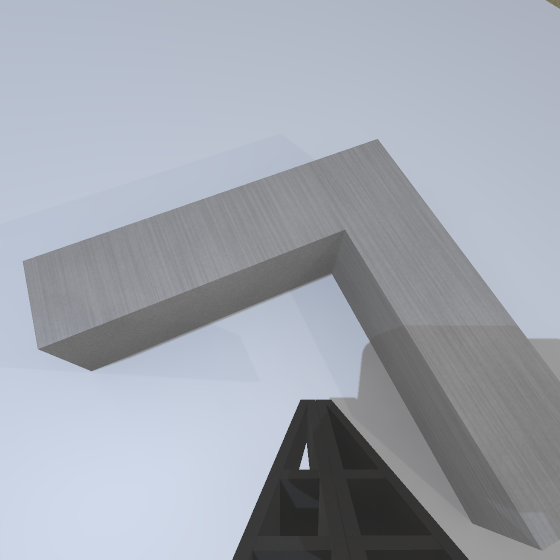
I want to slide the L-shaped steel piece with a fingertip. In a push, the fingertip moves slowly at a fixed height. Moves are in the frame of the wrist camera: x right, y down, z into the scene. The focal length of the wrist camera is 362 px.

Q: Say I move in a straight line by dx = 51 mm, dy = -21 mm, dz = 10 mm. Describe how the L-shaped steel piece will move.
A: It slides, and turns counterclockwise by about 20° (seen from above).

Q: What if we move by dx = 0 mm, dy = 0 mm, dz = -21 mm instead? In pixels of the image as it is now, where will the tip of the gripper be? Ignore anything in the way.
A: (325, 459)

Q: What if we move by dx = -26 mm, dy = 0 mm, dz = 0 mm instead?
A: (215, 418)
